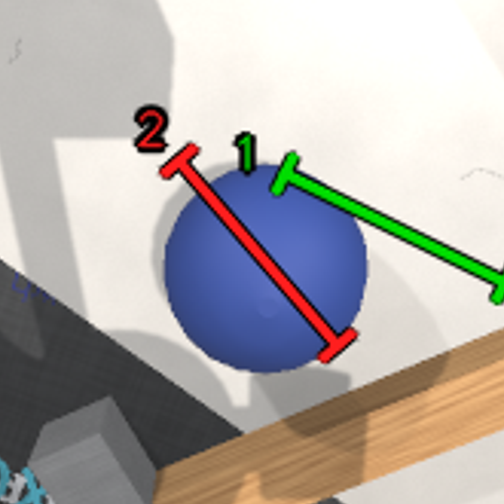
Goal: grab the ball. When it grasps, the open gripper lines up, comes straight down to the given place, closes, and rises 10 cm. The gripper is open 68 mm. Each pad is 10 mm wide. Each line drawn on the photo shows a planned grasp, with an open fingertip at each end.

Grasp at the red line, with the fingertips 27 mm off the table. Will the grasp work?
Yes.
